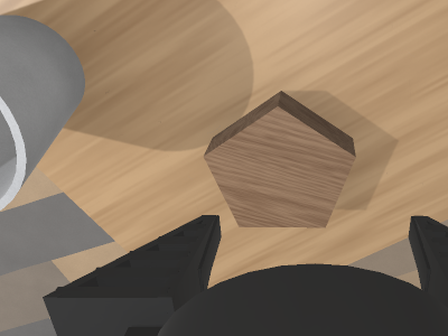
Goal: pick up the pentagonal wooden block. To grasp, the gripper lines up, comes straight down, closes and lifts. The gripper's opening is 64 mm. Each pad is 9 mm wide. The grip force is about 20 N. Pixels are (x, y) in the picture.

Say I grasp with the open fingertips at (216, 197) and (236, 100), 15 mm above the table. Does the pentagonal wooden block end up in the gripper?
No.
